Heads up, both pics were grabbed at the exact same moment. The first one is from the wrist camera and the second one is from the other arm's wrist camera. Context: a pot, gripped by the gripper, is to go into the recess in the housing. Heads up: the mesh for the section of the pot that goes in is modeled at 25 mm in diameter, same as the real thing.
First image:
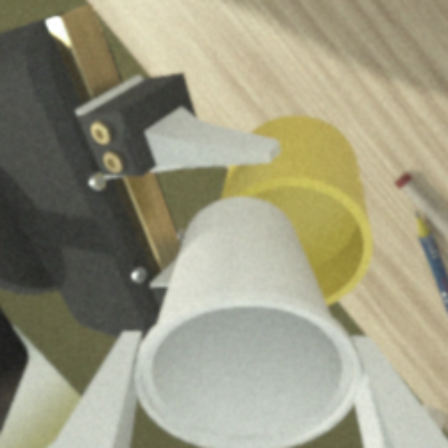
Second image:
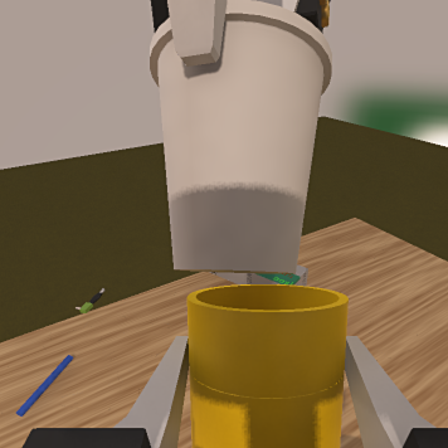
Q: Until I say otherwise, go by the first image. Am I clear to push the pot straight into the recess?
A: Not yet. Swing the pot's rear end 7° to the left, pivoting on its tip. Move the pot 1.1 cm to the right and 0.4 cm away from the viewer. Then guide it straight in.
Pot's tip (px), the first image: (239, 247)
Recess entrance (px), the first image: (288, 251)
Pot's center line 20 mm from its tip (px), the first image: (242, 305)
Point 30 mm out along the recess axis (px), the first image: (284, 339)
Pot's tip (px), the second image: (235, 271)
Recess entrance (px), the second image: (266, 295)
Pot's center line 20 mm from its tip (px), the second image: (238, 173)
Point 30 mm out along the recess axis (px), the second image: (268, 162)
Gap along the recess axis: 0.7 cm
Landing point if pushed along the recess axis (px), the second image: (235, 302)
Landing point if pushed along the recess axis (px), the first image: (242, 232)
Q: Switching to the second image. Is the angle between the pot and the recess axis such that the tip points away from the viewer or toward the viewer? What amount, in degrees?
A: 7° toward
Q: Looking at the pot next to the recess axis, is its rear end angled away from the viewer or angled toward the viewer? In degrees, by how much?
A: 7° away
